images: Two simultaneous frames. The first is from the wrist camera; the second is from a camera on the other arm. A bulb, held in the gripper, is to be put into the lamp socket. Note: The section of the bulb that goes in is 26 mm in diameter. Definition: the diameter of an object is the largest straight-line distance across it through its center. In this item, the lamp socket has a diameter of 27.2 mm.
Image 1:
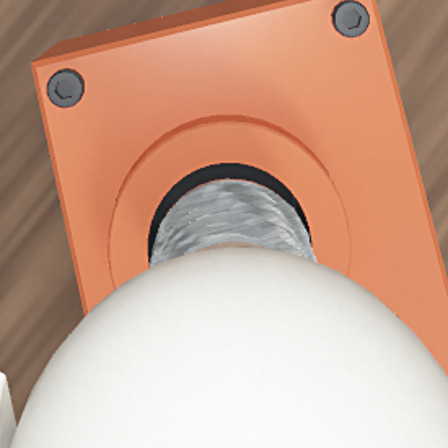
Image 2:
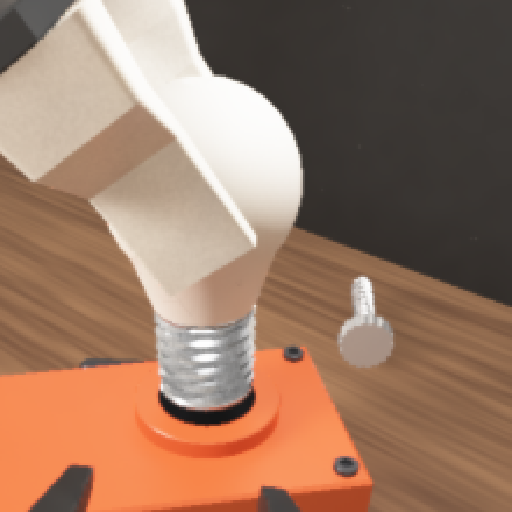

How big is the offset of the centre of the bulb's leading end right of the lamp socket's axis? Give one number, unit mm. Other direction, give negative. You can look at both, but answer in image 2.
0.0
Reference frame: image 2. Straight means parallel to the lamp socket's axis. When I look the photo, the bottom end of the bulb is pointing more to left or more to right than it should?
right
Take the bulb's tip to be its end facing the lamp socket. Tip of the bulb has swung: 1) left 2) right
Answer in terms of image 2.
2
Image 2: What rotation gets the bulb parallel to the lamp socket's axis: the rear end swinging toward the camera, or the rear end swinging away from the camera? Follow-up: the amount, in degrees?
toward, 1°
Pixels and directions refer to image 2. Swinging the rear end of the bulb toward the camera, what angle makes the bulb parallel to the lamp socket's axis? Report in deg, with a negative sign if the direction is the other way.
1
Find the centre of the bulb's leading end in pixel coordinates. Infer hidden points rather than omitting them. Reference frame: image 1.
[231, 256]
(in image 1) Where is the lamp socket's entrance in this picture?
[229, 247]
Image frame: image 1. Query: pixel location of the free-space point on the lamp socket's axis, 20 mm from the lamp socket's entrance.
[235, 303]
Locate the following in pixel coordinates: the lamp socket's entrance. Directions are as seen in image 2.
[206, 395]
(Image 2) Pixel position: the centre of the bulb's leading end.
[206, 384]
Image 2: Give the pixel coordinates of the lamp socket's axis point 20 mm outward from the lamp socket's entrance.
[207, 333]
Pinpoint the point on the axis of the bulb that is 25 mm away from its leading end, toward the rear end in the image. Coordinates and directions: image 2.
[204, 303]
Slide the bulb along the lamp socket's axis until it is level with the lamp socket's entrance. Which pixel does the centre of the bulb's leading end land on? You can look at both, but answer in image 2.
[206, 395]
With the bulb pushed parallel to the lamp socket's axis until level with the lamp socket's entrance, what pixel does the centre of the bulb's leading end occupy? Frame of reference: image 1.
[230, 247]
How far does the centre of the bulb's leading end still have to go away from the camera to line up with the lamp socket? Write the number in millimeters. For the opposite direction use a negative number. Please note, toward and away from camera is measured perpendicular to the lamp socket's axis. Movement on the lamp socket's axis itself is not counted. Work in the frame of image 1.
0.0
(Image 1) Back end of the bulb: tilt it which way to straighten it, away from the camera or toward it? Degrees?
Toward the camera, 2°
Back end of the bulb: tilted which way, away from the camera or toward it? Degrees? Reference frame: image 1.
Away from the camera, 2°
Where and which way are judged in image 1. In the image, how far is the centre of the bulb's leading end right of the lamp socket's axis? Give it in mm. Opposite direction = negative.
0.1
